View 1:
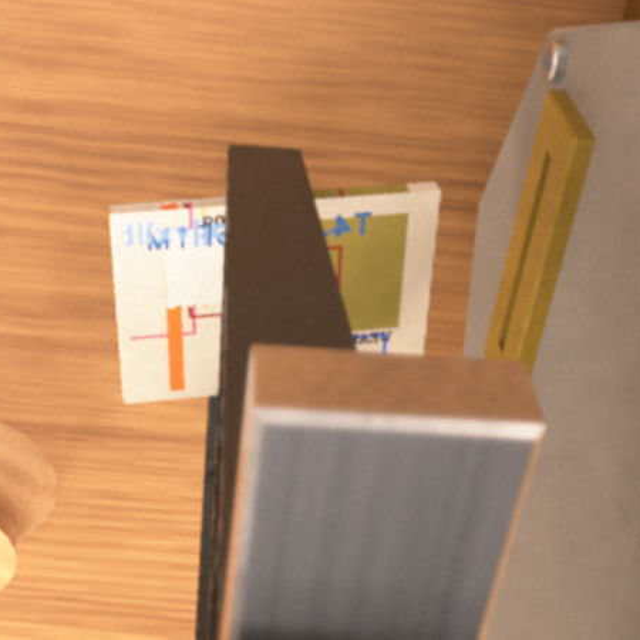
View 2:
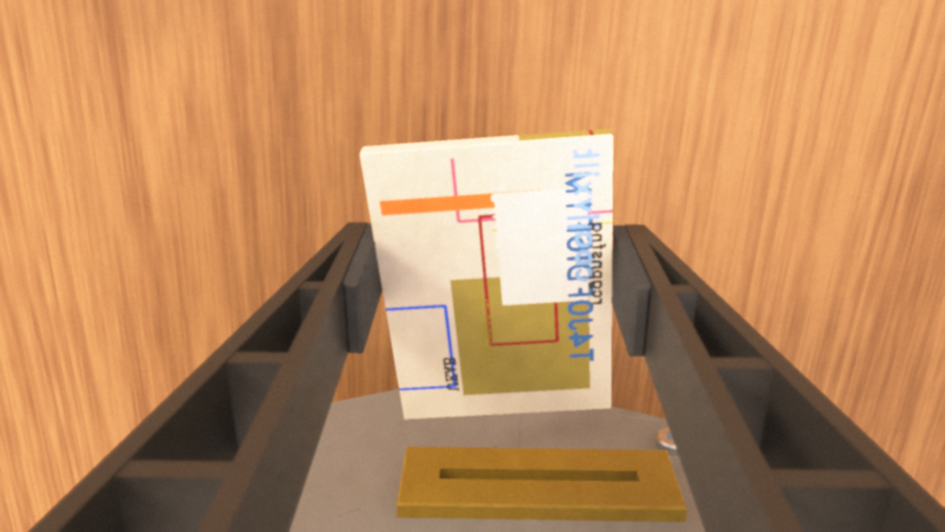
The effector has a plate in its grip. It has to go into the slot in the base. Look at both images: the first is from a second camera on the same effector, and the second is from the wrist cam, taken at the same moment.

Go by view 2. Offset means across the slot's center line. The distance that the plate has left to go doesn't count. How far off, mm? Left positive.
5.9 mm
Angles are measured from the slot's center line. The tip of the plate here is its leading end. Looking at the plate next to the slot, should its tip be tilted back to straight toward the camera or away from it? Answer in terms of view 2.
Its tip should be tilted back toward the camera.
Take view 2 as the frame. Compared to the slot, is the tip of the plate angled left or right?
Right.
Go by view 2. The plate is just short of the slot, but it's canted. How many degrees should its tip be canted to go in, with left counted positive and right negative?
+4°
